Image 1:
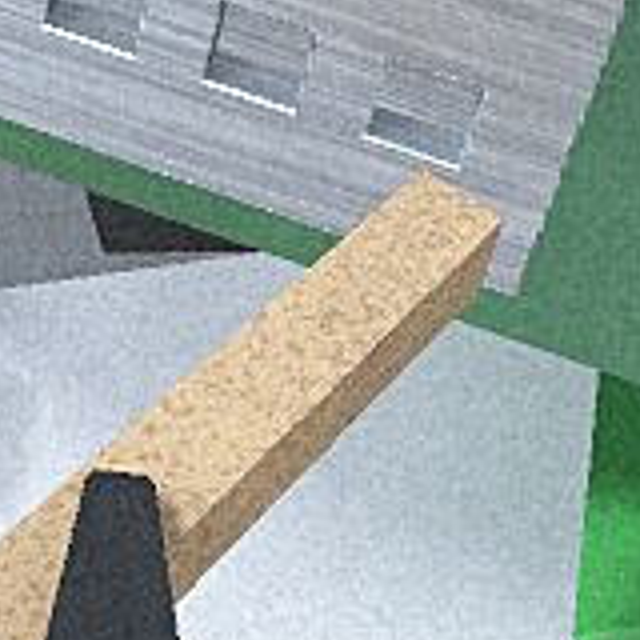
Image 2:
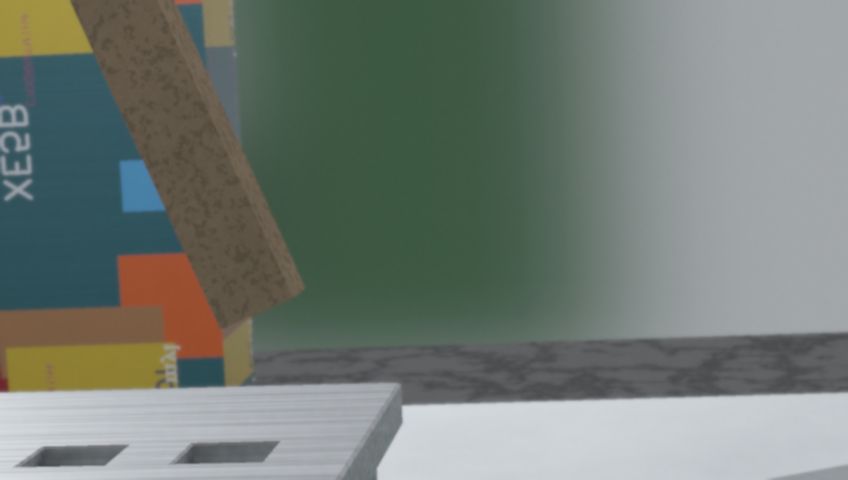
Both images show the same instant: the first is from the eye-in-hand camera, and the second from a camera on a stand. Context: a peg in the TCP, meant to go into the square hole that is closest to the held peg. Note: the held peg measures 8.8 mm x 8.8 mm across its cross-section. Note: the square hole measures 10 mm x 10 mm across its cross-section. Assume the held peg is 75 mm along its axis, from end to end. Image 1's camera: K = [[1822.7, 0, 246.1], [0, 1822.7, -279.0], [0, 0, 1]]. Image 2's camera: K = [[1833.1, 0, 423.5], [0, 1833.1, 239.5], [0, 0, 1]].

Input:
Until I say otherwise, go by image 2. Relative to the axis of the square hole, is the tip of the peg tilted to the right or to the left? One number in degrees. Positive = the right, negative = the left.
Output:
21
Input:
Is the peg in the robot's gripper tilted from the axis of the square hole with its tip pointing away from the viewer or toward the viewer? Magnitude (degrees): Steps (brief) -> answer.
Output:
If it were straight, the peg would be seen about 82° from end-on
It's seen about 87° from end-on
Its tail end leans 87 - 82 = 5° away from the viewer, so its tip points toward the viewer
So: 5° toward
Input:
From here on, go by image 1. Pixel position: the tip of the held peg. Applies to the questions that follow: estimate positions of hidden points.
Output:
[451, 230]
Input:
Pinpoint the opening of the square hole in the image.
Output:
[424, 114]
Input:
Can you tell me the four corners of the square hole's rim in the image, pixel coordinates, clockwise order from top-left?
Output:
[389, 58], [485, 91], [458, 168], [364, 136]
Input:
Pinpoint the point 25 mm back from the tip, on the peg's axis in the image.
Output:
[303, 370]
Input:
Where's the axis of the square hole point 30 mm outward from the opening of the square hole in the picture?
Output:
[370, 314]
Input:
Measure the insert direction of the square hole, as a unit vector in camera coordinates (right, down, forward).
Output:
[0.24, -0.39, 0.89]
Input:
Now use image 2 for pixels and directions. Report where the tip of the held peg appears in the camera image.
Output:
[263, 308]
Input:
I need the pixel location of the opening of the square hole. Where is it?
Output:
[226, 452]
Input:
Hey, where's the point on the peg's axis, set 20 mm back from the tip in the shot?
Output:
[188, 144]
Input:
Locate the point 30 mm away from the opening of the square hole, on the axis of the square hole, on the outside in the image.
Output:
[210, 186]
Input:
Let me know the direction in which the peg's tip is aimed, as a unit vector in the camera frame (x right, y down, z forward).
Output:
[0.41, 0.91, 0.05]
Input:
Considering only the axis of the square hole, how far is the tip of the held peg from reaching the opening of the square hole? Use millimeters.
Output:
16.1 mm
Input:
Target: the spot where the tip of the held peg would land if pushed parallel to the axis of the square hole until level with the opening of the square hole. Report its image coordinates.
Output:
[271, 450]
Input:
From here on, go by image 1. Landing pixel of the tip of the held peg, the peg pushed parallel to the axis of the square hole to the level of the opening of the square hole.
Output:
[474, 128]
